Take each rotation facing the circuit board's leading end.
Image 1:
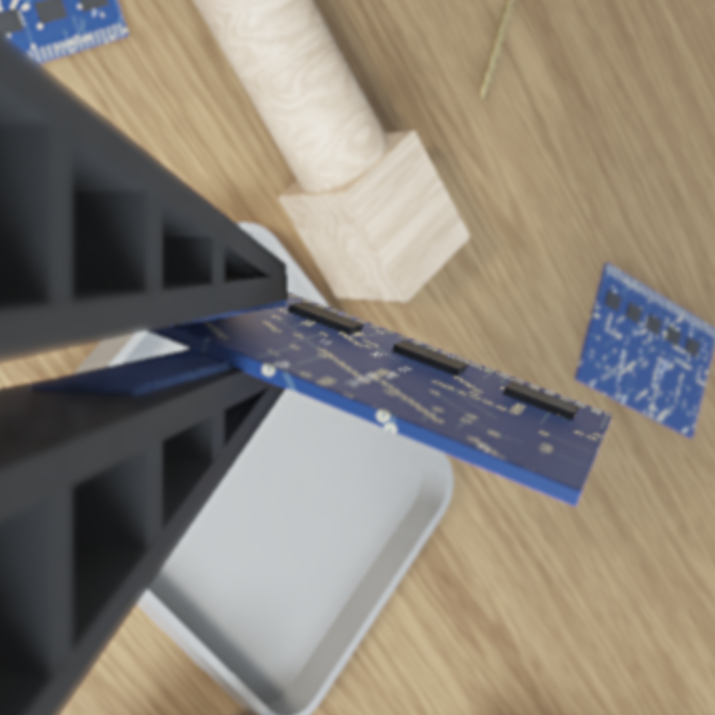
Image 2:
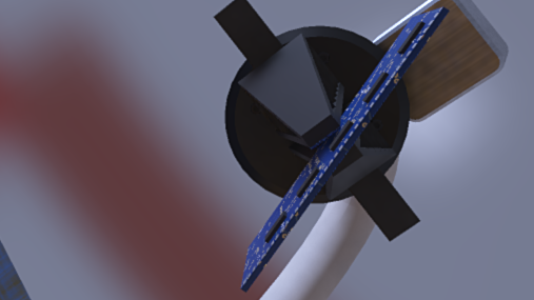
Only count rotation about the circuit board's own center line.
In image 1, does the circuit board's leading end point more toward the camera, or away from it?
away
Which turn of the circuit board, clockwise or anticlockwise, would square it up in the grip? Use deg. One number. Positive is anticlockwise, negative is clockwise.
-19
